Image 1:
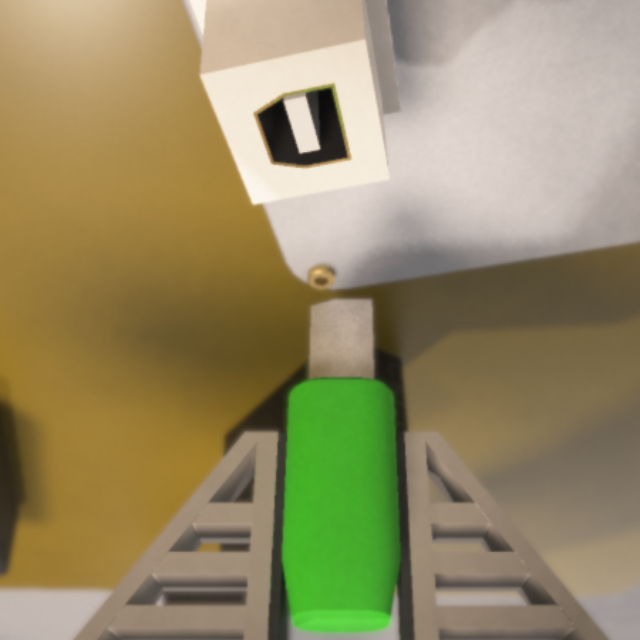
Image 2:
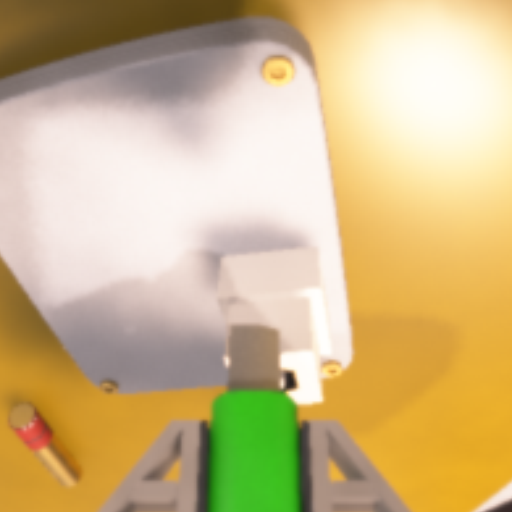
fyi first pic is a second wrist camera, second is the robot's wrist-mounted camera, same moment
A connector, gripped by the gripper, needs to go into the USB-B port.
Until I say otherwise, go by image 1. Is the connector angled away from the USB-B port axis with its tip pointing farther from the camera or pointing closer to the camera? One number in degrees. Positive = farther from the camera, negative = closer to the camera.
1
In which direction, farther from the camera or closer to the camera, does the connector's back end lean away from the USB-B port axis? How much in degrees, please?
Closer, 1 degree
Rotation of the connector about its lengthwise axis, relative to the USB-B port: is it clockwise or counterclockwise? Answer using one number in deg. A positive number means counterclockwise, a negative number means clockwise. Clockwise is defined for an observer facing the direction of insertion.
-11
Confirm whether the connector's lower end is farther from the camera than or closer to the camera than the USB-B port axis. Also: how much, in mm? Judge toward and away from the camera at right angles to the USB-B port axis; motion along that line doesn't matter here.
Farther, 21.5 mm
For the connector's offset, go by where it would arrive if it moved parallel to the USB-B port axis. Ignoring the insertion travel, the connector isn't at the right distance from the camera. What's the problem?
It's too far from the camera.
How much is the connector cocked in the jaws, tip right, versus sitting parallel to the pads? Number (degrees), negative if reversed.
0
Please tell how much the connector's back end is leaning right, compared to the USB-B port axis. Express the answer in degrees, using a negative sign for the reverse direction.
-2
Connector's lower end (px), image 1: (341,319)
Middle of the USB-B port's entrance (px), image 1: (302,131)
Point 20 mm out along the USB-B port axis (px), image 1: (305,286)
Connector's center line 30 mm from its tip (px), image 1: (341,549)
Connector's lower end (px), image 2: (254,340)
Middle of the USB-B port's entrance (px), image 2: (275,381)
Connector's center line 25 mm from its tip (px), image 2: (254,495)
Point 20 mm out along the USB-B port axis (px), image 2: (273,478)
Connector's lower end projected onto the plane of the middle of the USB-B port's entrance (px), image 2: (256,303)
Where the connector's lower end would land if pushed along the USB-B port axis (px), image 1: (339,272)
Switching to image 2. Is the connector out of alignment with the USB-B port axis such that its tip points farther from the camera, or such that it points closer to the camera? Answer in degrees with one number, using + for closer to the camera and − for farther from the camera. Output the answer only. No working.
1
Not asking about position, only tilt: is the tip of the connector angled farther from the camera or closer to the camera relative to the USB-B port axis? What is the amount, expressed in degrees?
Closer, 1 degree
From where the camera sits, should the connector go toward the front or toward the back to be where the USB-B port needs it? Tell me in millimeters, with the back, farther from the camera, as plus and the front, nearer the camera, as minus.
+21.5 mm
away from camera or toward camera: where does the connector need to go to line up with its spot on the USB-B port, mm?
away from camera, 21.5 mm
